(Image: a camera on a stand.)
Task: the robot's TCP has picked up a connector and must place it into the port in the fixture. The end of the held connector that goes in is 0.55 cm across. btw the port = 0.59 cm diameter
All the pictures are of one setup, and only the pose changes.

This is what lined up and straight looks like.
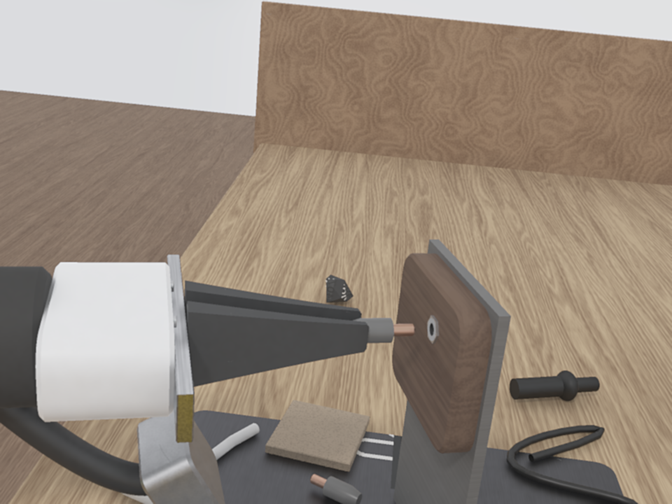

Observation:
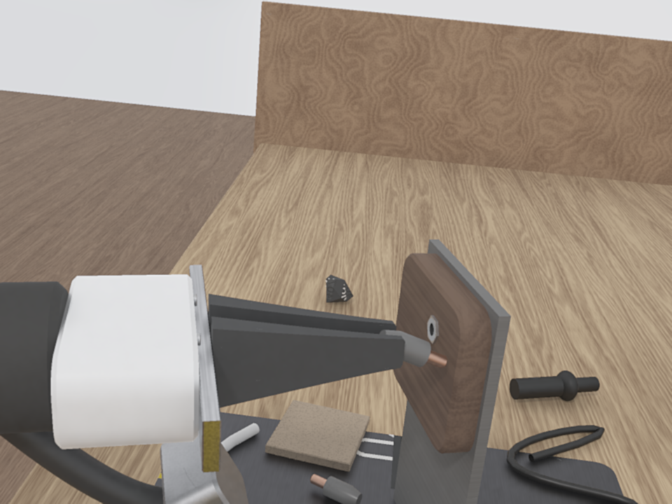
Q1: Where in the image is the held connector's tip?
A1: (444, 362)
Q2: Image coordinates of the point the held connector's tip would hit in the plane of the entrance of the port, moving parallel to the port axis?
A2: (449, 362)
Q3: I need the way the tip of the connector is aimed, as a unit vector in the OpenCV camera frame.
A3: [0.87, 0.36, 0.34]

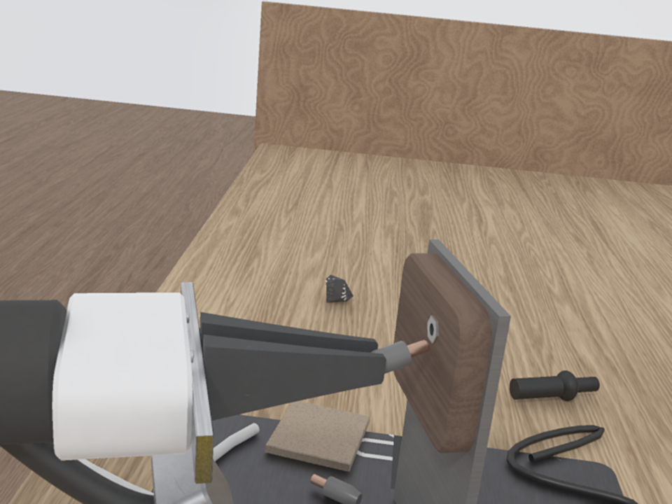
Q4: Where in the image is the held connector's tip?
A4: (427, 345)
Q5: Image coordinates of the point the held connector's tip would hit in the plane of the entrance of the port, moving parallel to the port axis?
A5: (434, 345)
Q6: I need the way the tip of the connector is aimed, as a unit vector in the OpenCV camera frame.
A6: [0.91, -0.27, 0.31]

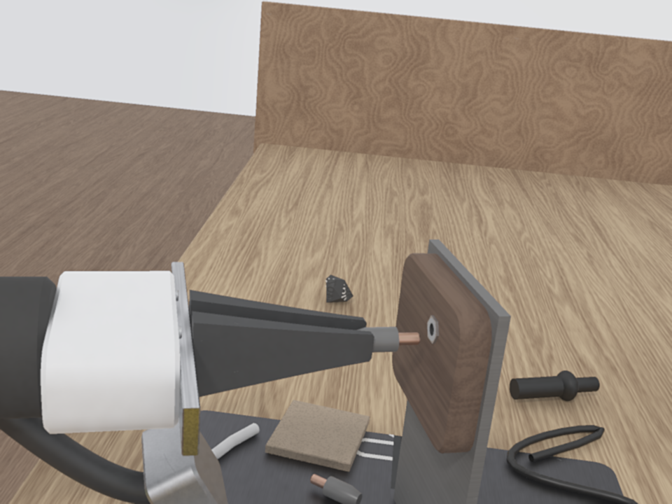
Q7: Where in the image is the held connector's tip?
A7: (419, 338)
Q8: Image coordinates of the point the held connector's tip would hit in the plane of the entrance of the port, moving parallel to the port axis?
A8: (432, 338)
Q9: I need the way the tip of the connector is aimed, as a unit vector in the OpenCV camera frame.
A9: [0.97, 0.00, 0.23]

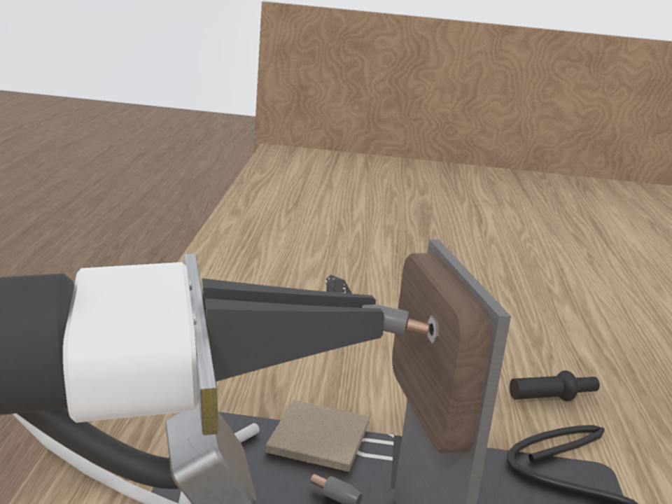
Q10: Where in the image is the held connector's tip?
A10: (429, 329)
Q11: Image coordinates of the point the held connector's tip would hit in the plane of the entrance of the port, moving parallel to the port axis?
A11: (431, 329)
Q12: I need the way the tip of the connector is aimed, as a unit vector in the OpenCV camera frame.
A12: [0.97, 0.23, -0.04]

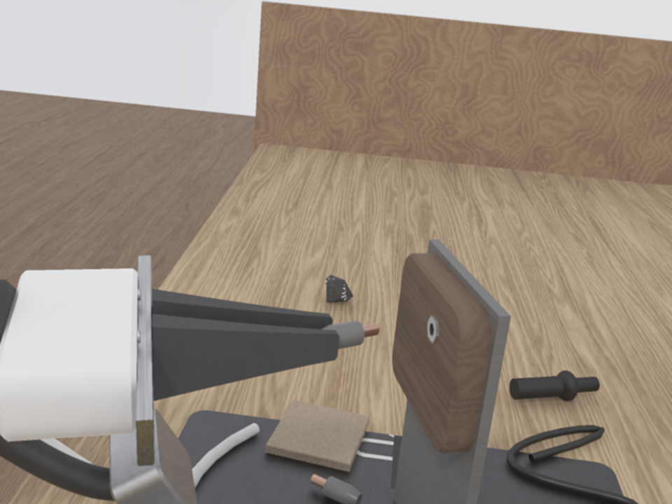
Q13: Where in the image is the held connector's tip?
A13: (376, 329)
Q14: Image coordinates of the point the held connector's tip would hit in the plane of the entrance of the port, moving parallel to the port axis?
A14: (426, 328)
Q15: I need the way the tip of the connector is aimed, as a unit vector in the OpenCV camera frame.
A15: [0.82, -0.10, 0.56]

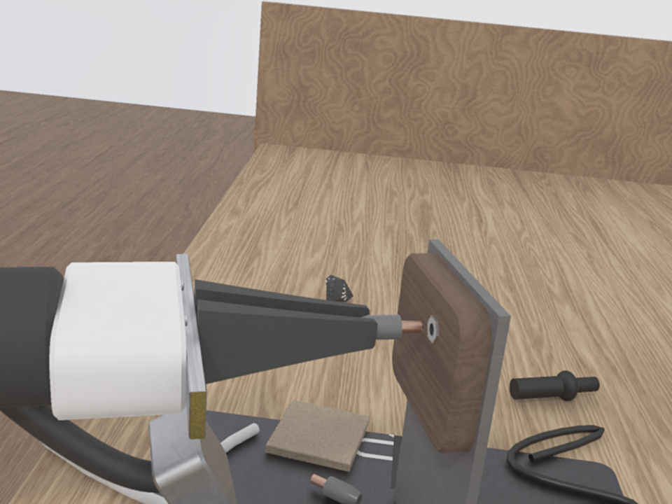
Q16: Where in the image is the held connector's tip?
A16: (421, 326)
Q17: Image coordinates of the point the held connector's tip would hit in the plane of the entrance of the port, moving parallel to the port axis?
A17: (430, 326)
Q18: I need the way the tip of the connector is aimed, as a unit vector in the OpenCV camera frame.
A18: [0.97, 0.00, 0.23]
